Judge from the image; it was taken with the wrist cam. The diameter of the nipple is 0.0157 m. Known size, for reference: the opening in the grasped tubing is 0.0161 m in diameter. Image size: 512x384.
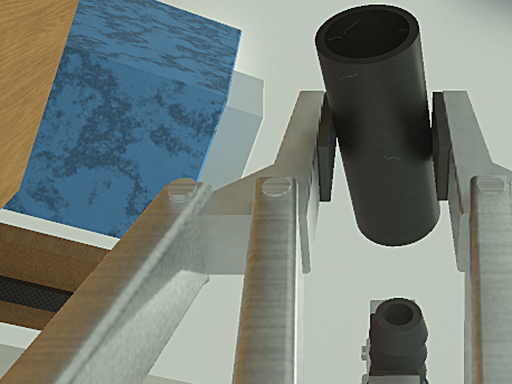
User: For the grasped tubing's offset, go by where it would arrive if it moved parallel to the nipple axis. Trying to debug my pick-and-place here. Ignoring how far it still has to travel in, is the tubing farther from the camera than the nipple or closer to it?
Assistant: Closer
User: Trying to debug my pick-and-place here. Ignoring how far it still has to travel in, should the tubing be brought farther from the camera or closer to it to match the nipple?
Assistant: Farther
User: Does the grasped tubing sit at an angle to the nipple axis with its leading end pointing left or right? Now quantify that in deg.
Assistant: right, 7°
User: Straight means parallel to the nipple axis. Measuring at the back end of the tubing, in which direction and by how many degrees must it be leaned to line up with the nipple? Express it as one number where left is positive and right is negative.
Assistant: -7°
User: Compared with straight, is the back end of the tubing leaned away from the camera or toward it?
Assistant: Toward the camera
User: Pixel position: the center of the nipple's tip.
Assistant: [398, 314]
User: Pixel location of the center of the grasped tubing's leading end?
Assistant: [398, 213]
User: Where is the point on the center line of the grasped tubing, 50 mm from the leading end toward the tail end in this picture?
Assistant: [367, 34]
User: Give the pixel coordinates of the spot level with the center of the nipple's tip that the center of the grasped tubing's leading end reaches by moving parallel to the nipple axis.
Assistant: [397, 330]
